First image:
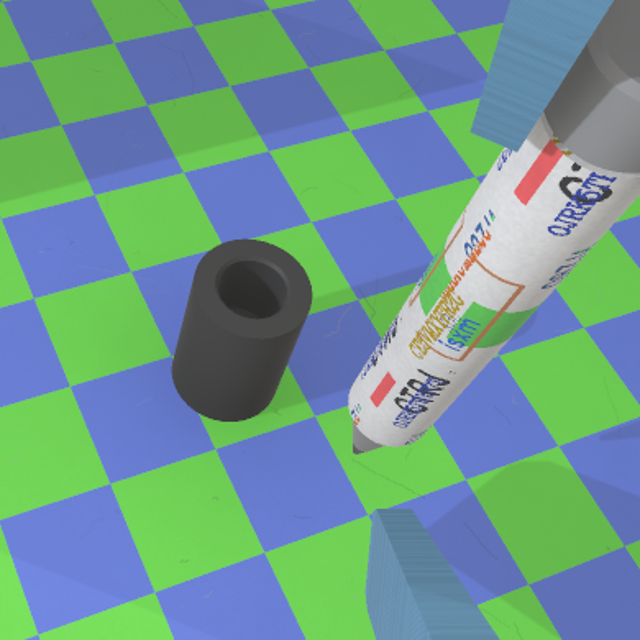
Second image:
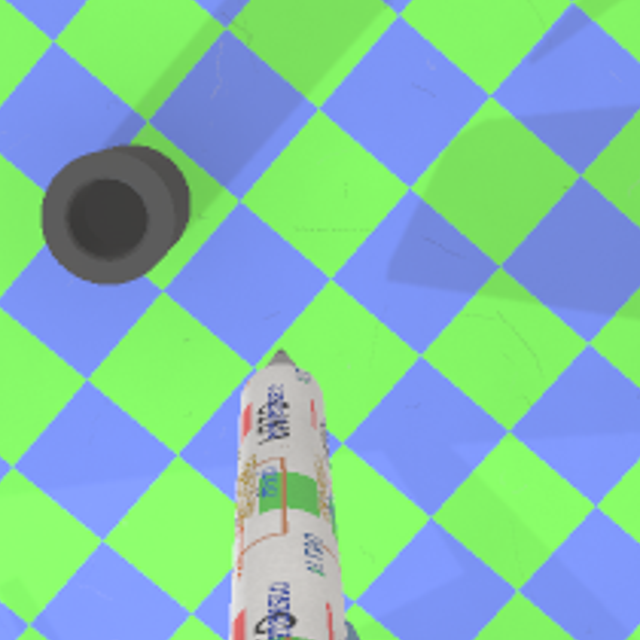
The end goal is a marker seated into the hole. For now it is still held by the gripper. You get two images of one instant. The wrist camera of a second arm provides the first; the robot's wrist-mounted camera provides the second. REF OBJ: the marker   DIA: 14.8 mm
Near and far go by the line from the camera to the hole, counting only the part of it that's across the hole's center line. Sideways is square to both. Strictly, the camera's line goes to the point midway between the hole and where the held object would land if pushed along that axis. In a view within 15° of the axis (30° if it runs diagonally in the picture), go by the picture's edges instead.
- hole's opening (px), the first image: x=253, y=287
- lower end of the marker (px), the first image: x=356, y=450
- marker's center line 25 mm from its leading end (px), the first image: x=387, y=409
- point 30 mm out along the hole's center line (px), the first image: x=281, y=201
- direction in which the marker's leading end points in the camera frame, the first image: [-0.03, 0.46, 0.89]
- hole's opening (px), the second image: x=107, y=218
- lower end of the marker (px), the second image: x=280, y=352
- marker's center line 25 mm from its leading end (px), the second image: x=282, y=399
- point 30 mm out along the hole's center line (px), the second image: x=83, y=233
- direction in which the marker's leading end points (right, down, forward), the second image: [-0.02, -0.30, 0.95]
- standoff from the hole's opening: 1 mm
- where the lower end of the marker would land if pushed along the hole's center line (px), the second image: x=281, y=351
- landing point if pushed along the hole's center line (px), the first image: x=354, y=453
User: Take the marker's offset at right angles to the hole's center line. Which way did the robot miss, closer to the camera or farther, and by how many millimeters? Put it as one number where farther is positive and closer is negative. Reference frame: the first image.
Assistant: -28 mm
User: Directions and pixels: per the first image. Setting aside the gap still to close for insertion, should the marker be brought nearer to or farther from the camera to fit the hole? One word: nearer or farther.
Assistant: farther
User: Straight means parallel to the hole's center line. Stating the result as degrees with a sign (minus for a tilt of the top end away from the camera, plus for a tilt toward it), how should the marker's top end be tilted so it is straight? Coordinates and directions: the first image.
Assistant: -9.4°
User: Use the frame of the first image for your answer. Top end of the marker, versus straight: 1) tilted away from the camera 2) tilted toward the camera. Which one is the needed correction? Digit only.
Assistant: 1
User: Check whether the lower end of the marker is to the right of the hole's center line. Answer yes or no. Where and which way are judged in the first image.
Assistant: yes
